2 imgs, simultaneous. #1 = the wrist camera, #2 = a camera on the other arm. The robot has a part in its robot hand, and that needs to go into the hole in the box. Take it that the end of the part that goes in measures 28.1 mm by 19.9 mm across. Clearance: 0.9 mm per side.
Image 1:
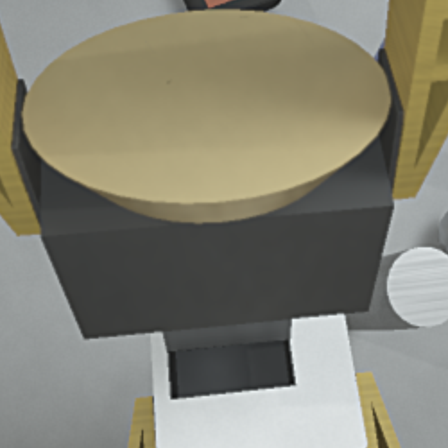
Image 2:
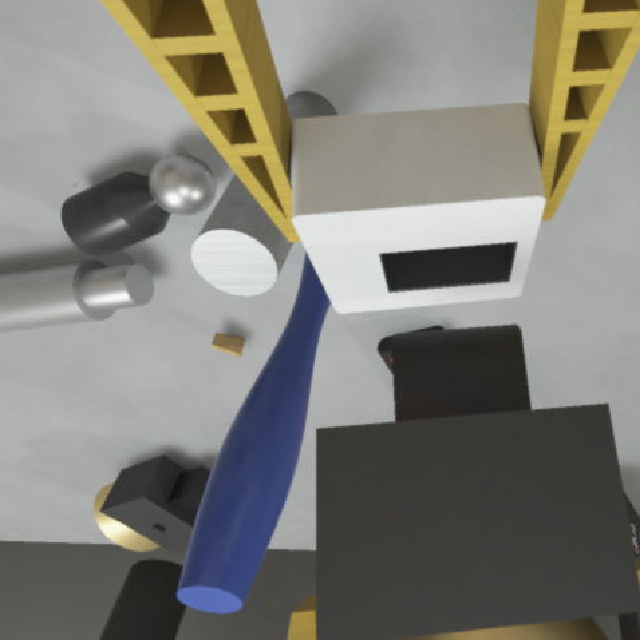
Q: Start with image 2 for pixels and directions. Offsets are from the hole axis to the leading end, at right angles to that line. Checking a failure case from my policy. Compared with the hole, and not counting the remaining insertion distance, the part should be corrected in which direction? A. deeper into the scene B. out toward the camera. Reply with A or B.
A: B
